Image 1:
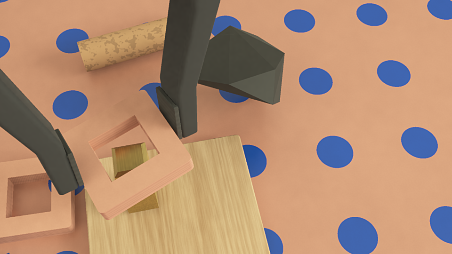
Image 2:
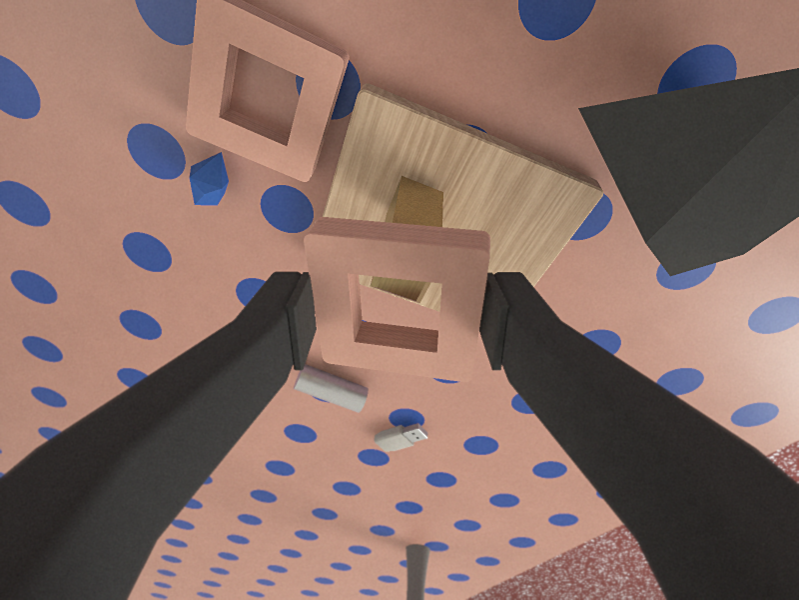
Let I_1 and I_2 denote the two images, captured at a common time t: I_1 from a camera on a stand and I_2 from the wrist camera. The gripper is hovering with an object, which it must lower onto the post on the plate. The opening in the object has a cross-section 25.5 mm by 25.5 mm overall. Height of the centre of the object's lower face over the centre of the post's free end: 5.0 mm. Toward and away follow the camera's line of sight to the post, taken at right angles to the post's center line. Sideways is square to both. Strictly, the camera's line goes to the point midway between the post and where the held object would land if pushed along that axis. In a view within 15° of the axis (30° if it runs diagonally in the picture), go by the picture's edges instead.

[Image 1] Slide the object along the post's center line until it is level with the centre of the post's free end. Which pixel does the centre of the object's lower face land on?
(130, 161)

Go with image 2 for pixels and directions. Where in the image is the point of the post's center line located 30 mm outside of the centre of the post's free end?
(394, 351)

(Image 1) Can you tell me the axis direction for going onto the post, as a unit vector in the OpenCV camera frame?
[-0.01, 0.51, 0.86]

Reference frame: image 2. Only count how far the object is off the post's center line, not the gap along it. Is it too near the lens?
No

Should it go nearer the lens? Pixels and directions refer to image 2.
Yes

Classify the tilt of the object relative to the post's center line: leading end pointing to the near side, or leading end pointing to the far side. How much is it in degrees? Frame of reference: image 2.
Far side, 1°

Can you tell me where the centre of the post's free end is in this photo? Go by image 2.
(404, 279)

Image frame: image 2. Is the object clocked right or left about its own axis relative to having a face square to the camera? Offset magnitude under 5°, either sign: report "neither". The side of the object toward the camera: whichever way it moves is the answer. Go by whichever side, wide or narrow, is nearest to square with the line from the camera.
Left

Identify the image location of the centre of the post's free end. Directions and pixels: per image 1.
(129, 157)

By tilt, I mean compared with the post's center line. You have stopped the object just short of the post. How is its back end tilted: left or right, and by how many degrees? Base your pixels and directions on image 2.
Left, 6°

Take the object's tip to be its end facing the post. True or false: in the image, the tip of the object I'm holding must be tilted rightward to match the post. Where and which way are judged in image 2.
False

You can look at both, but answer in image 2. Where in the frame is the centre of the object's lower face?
(400, 294)

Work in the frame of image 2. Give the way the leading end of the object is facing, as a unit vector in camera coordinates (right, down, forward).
[0.18, -0.61, 0.77]

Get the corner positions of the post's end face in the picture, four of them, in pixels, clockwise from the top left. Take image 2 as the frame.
(391, 255), (432, 270), (416, 301), (377, 287)

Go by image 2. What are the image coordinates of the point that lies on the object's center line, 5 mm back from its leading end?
(397, 304)

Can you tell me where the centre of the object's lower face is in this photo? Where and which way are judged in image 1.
(128, 156)

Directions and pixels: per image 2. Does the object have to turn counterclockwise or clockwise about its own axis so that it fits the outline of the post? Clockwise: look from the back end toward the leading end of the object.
Clockwise

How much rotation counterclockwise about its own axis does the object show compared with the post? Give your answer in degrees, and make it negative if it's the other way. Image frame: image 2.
21

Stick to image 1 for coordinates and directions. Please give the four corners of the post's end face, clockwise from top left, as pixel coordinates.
(114, 148), (141, 144), (144, 167), (117, 172)

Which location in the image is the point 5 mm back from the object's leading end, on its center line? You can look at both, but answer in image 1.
(126, 152)

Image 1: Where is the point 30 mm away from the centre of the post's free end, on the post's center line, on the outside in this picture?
(119, 127)

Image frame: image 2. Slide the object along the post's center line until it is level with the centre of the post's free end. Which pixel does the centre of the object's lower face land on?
(402, 283)

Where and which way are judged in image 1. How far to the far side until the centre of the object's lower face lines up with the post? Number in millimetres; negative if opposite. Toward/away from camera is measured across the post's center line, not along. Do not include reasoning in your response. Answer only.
1.9
